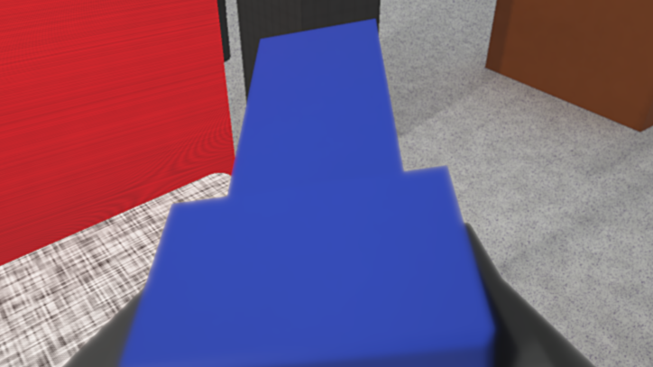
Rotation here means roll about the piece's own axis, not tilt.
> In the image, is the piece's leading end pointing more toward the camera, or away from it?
Away

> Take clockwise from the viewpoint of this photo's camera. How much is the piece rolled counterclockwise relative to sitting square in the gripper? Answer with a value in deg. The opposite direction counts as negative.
10
